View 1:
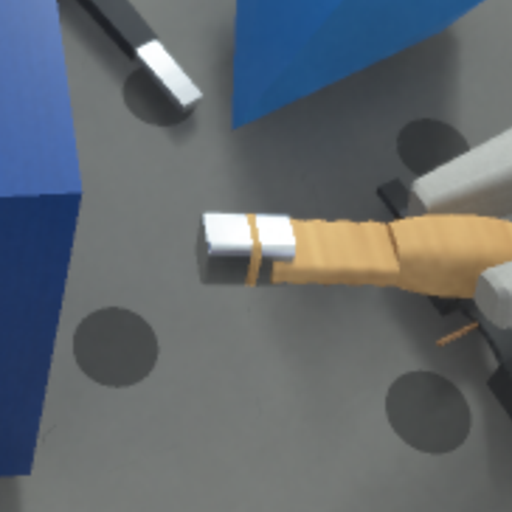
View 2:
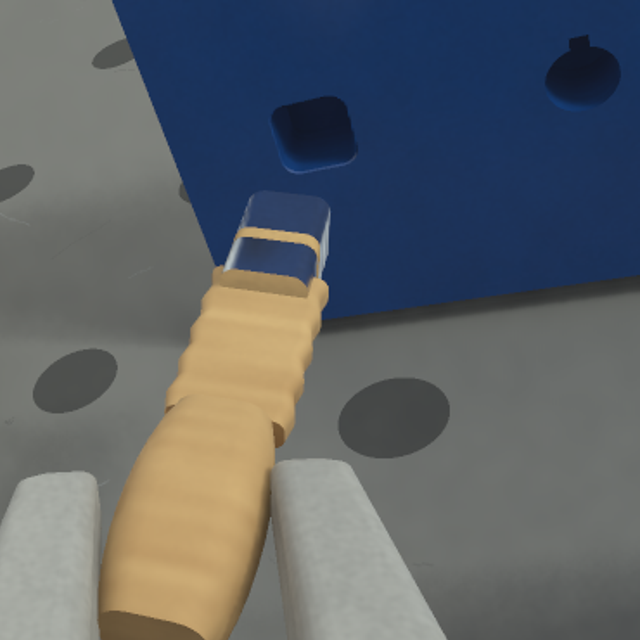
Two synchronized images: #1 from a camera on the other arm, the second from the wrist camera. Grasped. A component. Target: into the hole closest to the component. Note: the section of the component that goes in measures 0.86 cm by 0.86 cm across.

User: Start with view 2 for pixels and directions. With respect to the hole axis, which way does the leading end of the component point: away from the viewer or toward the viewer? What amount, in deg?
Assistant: 2° toward
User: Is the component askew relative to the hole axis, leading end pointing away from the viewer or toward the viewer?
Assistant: Toward
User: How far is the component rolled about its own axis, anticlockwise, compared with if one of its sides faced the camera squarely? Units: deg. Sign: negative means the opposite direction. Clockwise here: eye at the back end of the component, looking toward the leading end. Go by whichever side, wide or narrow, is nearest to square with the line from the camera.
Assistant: 13
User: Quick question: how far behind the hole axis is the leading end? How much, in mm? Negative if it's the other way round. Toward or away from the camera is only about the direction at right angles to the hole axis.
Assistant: -4.7
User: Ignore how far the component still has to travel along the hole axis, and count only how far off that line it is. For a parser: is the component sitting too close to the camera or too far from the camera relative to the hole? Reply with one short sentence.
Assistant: It is too close to the camera.
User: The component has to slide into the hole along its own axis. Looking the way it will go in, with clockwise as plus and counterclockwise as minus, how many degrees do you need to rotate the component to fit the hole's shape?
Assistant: -17°
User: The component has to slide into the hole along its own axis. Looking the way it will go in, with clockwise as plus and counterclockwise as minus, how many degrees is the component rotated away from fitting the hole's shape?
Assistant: +17°
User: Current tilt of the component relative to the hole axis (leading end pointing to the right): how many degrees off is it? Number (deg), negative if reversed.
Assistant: 5
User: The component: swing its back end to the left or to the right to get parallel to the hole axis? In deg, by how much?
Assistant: 5° right
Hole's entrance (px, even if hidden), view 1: (32, 279)
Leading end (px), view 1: (201, 248)
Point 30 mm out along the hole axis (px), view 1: (227, 267)
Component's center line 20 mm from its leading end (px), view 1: (331, 252)
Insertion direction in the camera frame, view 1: [-0.99, 0.03, -0.16]
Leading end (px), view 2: (289, 225)
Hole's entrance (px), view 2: (313, 136)
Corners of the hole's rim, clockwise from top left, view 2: (266, 110), (342, 93), (359, 160), (286, 175)
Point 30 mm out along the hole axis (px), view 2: (287, 288)
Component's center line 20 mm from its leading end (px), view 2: (246, 356)
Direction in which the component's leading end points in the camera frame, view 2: [0.28, -0.73, 0.63]
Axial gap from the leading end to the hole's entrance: 25.3 mm
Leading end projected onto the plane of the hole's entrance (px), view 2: (311, 101)
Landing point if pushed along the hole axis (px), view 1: (34, 258)
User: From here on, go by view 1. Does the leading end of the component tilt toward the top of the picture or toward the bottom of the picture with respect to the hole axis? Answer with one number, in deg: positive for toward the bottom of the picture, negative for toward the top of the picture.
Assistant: -5
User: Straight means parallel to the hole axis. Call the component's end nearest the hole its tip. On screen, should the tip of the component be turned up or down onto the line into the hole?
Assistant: down
